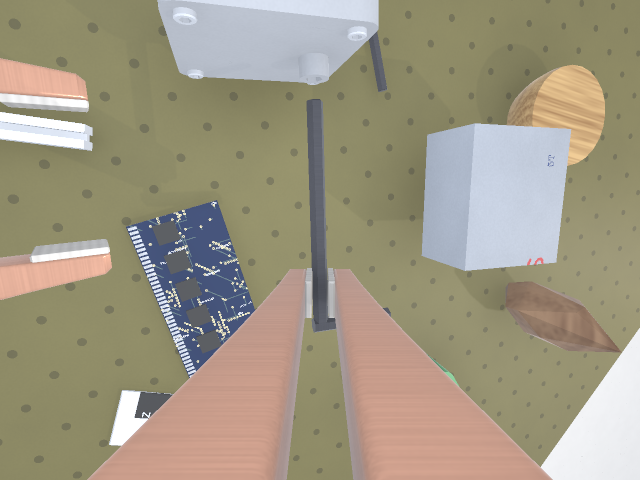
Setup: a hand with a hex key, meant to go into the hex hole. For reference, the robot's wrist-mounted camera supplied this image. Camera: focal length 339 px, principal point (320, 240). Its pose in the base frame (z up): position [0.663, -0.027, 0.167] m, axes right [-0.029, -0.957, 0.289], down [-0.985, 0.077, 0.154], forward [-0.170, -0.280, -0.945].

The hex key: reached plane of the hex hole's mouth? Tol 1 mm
no

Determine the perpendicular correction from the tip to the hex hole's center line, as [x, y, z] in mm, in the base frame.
[0.0, -2.5, -8.5]

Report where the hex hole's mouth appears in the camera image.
(314, 79)

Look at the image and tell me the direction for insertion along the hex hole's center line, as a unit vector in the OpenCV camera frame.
[-0.03, -0.99, -0.17]

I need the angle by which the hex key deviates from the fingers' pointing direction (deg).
90°

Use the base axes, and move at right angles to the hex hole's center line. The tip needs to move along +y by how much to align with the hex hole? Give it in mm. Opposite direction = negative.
-2.5

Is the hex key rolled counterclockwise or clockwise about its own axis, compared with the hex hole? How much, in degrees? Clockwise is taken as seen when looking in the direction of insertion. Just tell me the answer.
0°

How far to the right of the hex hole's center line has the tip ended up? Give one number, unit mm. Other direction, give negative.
0.0

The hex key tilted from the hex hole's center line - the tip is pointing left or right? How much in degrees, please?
0°

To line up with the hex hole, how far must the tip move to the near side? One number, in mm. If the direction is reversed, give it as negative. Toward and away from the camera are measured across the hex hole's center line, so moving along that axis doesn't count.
-8.9

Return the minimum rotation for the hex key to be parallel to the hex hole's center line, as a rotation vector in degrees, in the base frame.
[0, 0, 0]

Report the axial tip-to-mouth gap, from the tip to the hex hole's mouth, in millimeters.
8.6 mm

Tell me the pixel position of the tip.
(314, 100)

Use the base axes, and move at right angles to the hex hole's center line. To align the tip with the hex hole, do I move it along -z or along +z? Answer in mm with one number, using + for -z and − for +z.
+8.5

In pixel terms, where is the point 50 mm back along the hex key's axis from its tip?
(319, 259)
